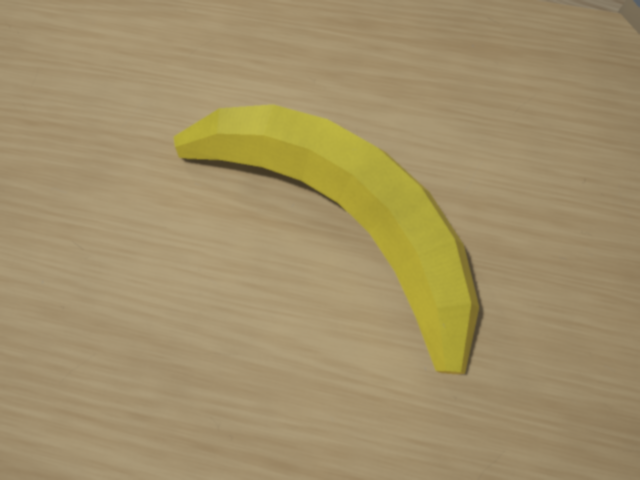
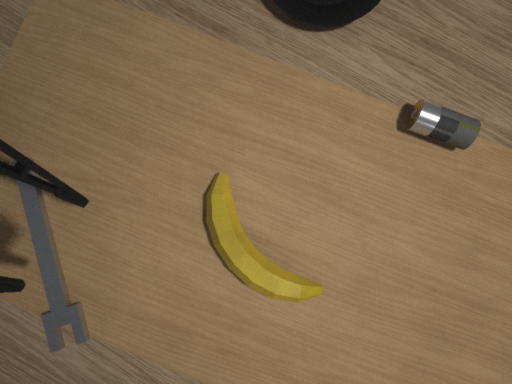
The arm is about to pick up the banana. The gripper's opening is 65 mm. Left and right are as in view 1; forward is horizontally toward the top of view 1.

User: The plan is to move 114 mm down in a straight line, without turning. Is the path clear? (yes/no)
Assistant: yes
